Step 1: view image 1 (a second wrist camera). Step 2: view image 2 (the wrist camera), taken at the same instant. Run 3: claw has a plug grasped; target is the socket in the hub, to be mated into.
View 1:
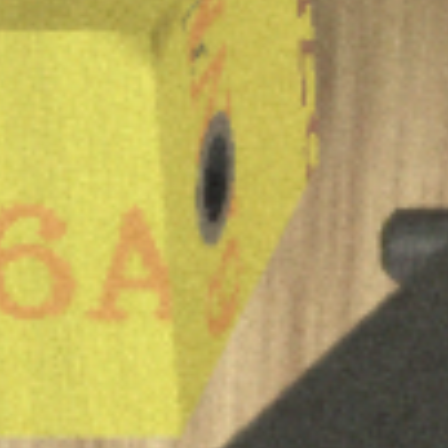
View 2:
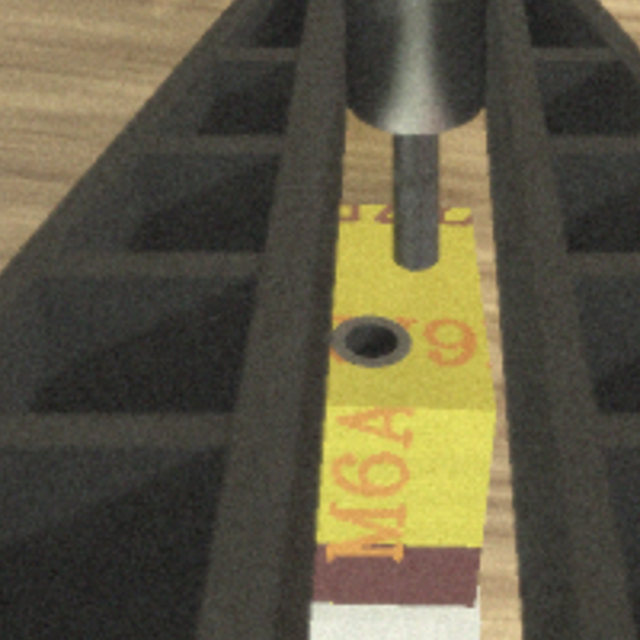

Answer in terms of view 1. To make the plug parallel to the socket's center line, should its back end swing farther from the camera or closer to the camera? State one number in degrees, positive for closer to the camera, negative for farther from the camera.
-4
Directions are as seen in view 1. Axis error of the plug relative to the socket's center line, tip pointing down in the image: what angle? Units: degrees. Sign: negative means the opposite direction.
2
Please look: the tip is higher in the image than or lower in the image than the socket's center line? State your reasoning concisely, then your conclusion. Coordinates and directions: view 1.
Tip at (386, 245), socket at (215, 178)
Gap along the axis ≈ 8.0 mm
Pushed straight in, it lands at (212, 243)
Its miss has a component of 65.4 px down in the image
Scale that way ≈ 21.83 px/mm
Offset = 65.4 / 21.83 = 3.0 mm
Answer: Lower
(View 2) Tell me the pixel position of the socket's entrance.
(371, 341)
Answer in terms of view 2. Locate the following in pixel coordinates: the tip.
(415, 261)
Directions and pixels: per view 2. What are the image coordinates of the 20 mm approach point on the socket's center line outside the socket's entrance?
(387, 109)
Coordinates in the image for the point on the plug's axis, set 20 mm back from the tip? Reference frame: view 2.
(415, 21)
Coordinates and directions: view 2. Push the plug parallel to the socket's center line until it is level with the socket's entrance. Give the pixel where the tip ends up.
(408, 351)
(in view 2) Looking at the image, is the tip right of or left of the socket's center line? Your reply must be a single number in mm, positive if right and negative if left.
2.9
